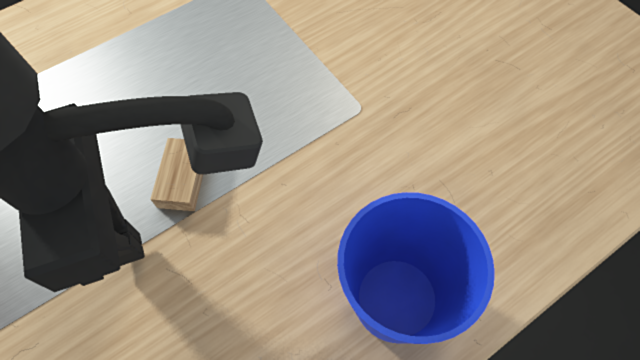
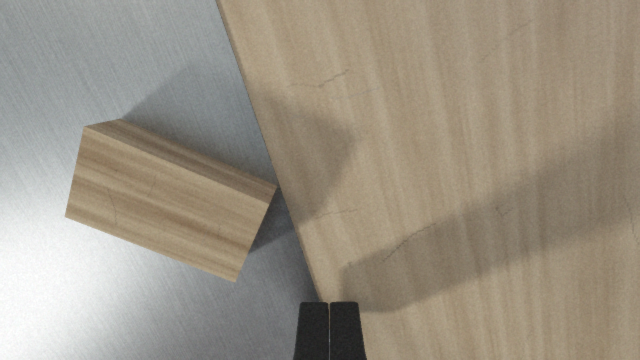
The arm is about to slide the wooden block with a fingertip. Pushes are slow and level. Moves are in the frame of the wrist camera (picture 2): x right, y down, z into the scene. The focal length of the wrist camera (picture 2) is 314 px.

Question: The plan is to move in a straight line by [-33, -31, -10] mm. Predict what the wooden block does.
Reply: It slides along with almost no turn.

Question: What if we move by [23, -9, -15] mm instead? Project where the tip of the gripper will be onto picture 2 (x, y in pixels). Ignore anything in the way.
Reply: [405, 317]
